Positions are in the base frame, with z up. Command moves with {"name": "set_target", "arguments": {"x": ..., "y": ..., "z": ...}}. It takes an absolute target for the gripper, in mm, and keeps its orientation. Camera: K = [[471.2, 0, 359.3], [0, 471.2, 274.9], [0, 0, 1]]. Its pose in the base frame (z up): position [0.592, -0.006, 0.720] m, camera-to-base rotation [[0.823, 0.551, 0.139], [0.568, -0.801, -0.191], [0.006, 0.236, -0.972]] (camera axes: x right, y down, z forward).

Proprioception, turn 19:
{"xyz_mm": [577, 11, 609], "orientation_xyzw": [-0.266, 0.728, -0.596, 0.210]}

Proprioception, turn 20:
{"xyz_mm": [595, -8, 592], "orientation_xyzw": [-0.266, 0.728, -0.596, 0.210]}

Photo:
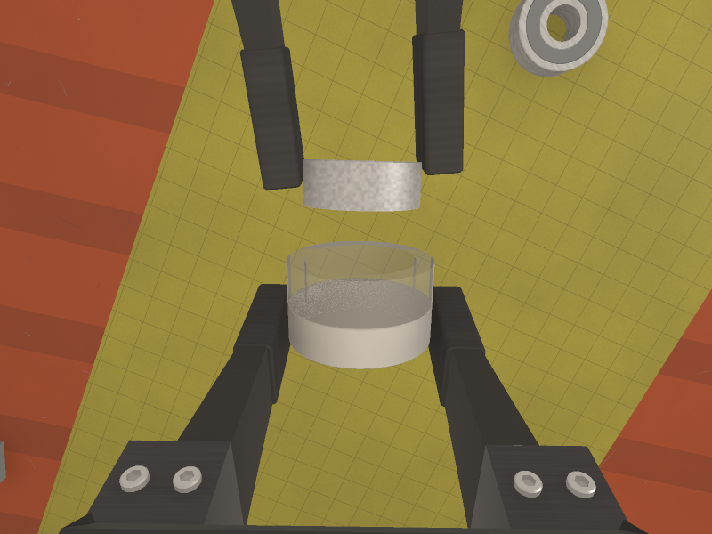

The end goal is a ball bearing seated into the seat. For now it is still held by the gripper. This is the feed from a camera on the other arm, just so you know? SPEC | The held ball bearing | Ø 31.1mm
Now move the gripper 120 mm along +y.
{"name": "set_target", "arguments": {"x": 595, "y": 112, "z": 592}}
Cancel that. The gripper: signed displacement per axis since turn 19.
[18, -19, -17]
